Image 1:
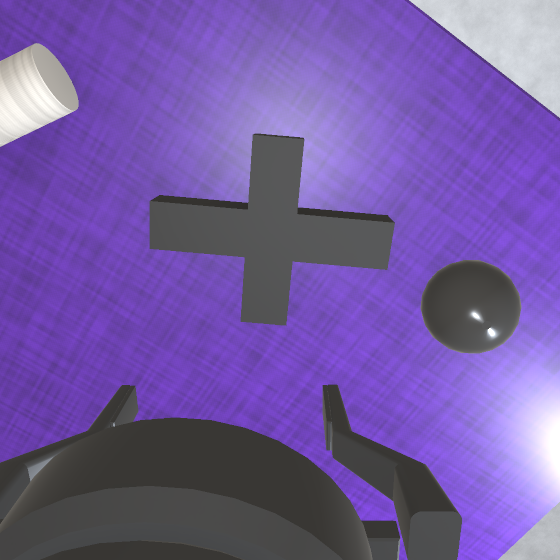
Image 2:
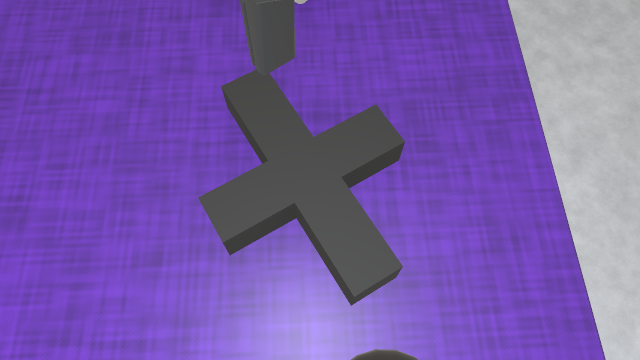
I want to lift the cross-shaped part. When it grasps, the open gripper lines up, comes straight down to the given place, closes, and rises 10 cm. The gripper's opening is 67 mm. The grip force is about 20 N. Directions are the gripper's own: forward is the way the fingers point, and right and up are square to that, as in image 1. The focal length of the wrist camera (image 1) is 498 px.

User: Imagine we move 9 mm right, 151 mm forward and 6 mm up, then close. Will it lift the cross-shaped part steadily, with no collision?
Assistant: No

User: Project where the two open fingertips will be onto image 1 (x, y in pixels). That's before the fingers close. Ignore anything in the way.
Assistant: (218, 263) and (322, 262)

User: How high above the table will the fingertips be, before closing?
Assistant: 15 mm

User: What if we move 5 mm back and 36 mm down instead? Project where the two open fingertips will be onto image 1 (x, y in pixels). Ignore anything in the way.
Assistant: (143, 489) and (322, 489)

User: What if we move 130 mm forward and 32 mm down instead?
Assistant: (203, 331) and (309, 330)
